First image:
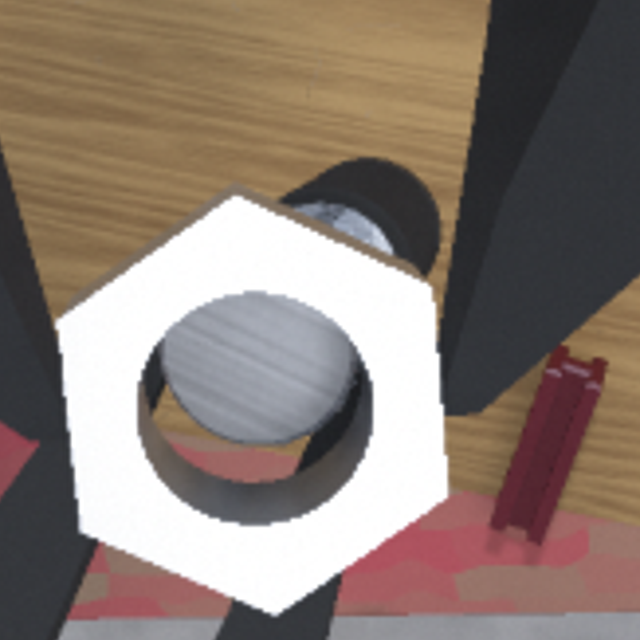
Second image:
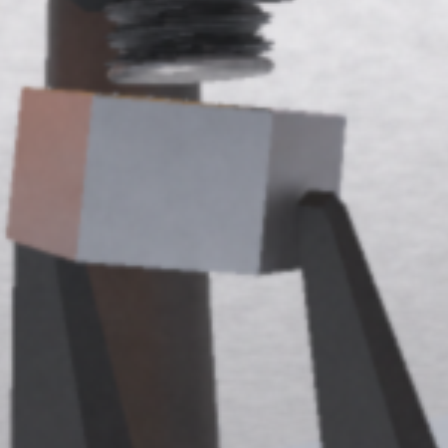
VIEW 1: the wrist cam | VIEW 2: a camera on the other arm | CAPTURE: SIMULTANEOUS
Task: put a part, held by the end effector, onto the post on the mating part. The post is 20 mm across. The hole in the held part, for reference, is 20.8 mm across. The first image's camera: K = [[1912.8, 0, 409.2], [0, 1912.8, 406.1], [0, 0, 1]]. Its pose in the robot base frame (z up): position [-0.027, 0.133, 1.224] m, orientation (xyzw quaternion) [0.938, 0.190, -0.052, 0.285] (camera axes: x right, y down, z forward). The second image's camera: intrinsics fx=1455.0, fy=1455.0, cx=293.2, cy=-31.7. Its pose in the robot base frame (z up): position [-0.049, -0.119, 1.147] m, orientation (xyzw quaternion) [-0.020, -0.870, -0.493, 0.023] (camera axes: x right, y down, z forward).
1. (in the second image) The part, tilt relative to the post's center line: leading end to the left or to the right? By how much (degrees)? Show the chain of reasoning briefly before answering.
Leading end at (184, 100)
10 mm back along its center line: (176, 189)
If it were straight, that would be at (189, 189)
The difference has a component of 12.7 px to the left
At about 8.91 px/mm, that's 12.7 / 8.91 = 1.4 mm
Its rear end leans asin(1.4 / 10) = 8° that way, so its leading end points to the right
Answer: Right, 8°

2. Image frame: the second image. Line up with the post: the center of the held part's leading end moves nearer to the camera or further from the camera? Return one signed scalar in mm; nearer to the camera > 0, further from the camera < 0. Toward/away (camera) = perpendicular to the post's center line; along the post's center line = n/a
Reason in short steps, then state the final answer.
The second image: leading end at (184, 100), post at (192, 77)
The first image: leading end at (253, 376), post at (257, 350)
Let g be the gap along the axis, d the offset away from the second image's camera, and s the offset to the right in the second image
s ≈ -0.9 mm
In the second image it looks 2.6 mm out along the axis: 1.0 g + 0.07 d = 2.6
In the first image it looks 2.0 mm out along the axis: 0.21 g - 0.93 d + 0.29 s = 2.0
Solving: g = 2.7 mm, d = -1.8 mm
Answer: -1.8

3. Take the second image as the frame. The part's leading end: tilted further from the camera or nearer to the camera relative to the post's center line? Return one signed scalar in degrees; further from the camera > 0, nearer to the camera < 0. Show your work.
If it were straight, the part would be seen about 87° from end-on
It's seen about 90° from end-on
Its rear end leans 90 - 87 = 3° further from the camera, so its leading end points nearer to the camera
Answer: -3
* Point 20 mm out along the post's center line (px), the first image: (223, 385)
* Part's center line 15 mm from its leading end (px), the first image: (255, 405)
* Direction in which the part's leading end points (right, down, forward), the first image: [-0.09, -0.19, 0.98]
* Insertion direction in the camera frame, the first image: [0.06, -0.18, 0.98]
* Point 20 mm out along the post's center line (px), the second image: (200, 253)
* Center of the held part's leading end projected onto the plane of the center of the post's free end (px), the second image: (183, 76)
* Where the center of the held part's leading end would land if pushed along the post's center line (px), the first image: (257, 371)
